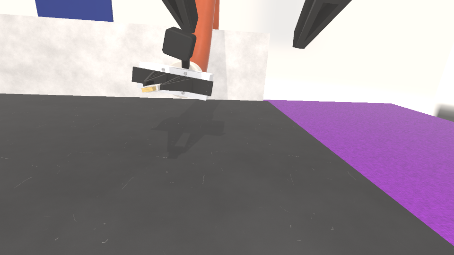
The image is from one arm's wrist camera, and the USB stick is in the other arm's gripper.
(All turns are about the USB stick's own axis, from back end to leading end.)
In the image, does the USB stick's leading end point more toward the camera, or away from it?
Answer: Toward

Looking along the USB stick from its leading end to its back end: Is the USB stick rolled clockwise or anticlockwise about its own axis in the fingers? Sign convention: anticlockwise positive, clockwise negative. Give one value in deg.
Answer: 17
